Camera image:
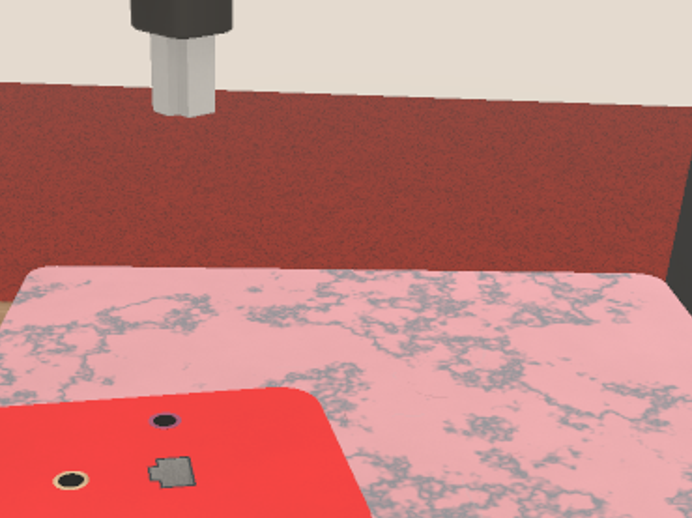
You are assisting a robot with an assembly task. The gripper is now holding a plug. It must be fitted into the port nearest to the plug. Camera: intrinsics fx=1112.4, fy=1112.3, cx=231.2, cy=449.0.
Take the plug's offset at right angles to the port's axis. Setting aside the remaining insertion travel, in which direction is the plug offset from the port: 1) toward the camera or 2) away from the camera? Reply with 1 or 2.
1

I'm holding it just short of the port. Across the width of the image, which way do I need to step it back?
To the left.

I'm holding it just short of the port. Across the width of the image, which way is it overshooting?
To the right.
